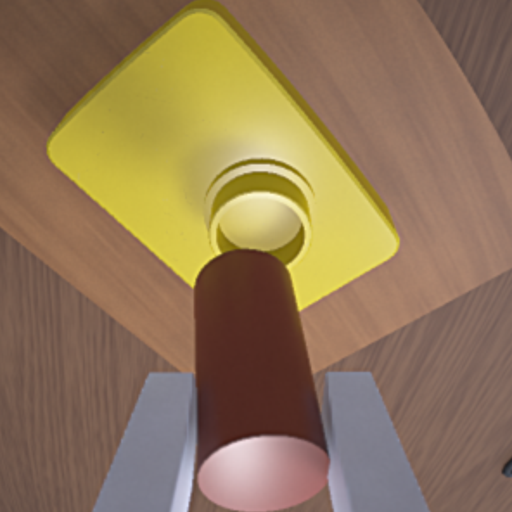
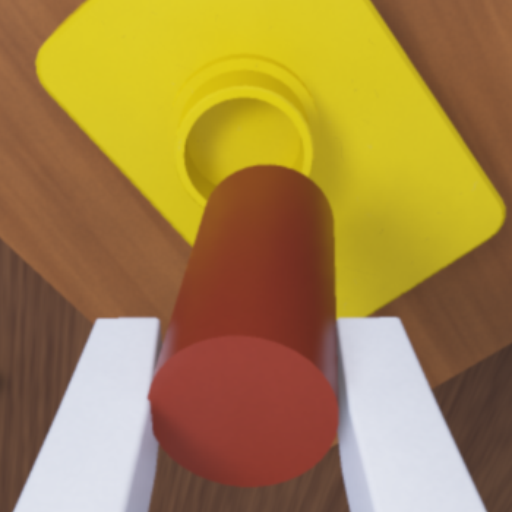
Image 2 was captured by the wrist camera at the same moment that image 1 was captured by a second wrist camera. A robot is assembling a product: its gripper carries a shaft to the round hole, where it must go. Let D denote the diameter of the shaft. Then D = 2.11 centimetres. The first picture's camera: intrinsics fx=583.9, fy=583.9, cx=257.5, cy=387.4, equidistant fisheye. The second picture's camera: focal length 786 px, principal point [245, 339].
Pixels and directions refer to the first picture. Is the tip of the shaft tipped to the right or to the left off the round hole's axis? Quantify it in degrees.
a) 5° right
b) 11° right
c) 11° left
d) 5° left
d
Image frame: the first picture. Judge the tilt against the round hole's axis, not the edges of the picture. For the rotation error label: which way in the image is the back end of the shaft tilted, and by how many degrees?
Right, 5°
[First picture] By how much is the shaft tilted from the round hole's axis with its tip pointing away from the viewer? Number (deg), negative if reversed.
0
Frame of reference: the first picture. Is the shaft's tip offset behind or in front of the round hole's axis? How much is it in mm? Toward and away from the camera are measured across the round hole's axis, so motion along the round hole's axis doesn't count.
In front, 2.2 mm
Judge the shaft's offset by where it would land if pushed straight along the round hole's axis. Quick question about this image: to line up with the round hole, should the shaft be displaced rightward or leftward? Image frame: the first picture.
It should be displaced rightward.
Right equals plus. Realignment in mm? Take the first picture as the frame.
3.8 mm
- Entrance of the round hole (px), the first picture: [260, 236]
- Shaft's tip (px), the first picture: [243, 289]
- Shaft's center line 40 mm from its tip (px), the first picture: [260, 438]
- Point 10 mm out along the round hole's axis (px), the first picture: [260, 259]
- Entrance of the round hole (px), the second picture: [244, 157]
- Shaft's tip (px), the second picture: [267, 227]
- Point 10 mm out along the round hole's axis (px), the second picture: [244, 178]
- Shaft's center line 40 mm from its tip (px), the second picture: [247, 374]
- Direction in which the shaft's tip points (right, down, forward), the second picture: [0.08, -0.55, 0.83]
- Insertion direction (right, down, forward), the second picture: [0.00, -0.56, 0.83]
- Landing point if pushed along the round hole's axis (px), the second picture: [264, 169]
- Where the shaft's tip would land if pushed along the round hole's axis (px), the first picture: [245, 229]
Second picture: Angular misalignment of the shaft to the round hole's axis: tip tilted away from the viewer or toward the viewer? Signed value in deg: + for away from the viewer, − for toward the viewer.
0
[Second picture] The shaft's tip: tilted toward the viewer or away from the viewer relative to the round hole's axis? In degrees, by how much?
0°
